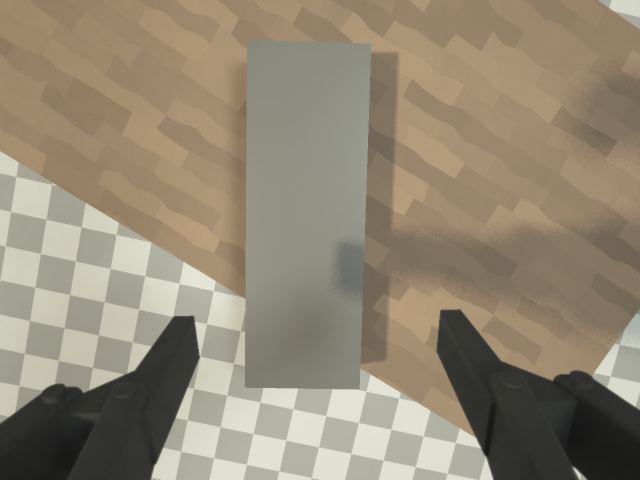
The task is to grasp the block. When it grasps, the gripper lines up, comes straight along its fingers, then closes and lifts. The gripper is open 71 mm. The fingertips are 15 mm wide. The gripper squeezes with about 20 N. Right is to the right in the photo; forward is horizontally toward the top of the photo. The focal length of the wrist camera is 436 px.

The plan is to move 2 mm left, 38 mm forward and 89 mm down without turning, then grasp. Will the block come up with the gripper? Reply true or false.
true
